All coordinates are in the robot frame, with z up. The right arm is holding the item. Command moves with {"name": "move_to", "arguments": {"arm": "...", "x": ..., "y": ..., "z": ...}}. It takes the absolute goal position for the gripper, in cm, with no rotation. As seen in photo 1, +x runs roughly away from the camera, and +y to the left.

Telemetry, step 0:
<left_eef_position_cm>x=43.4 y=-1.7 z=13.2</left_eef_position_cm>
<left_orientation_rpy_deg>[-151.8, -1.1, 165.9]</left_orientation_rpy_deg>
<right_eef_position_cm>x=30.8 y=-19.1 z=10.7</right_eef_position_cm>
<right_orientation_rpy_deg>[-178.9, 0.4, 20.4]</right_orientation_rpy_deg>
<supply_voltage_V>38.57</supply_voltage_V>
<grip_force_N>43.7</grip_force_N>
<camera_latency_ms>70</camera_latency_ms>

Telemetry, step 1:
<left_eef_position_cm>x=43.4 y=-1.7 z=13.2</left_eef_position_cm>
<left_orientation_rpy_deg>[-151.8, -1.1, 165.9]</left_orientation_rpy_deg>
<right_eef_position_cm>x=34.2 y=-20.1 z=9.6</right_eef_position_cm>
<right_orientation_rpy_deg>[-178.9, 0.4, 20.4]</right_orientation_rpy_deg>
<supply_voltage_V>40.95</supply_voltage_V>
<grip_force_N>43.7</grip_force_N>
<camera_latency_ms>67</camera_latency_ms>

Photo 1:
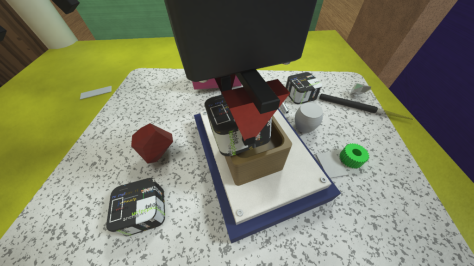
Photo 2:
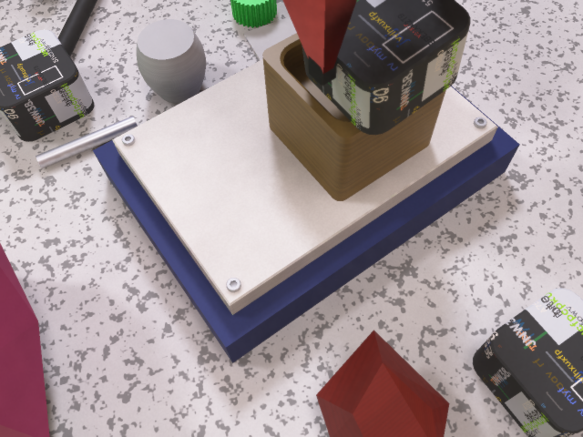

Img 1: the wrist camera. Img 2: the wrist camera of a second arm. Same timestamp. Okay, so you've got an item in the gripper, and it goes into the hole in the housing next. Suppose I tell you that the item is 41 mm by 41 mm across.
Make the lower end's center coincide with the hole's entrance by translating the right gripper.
{"name": "move_to", "arguments": {"arm": "right", "x": 34.7, "y": -21.2, "z": 9.1}}

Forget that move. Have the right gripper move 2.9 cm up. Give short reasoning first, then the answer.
Now at x=34.2 y=-20.1 z=9.6
Move by x=0.0 y=0.0 z=2.9
x: 34.2 + 0.0 = 34.2
y: -20.1 + 0.0 = -20.1
z: 9.6 + 2.9 = 12.5
So: {"name": "move_to", "arguments": {"arm": "right", "x": 34.2, "y": -20.1, "z": 12.5}}

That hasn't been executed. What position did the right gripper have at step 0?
x=30.8 y=-19.1 z=10.7
